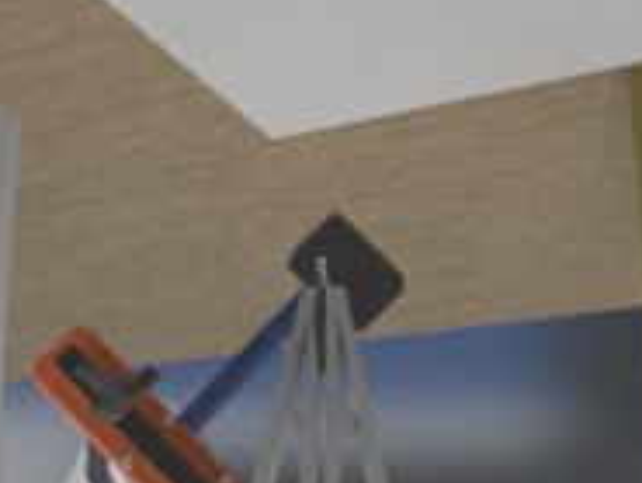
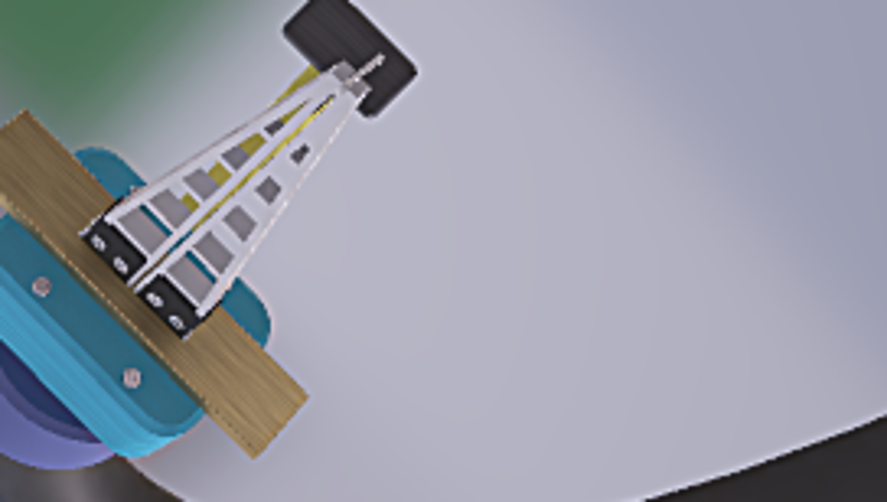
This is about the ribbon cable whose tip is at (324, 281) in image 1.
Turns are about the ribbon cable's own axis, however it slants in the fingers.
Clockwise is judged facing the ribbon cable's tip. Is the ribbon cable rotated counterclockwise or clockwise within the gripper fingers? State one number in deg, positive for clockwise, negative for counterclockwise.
6.8

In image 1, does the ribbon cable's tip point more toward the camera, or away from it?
away

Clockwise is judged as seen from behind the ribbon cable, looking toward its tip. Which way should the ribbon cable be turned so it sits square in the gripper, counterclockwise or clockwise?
clockwise

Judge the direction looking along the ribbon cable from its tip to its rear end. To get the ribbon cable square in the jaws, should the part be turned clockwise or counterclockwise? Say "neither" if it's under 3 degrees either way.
counterclockwise

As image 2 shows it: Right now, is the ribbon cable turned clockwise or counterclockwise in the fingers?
clockwise
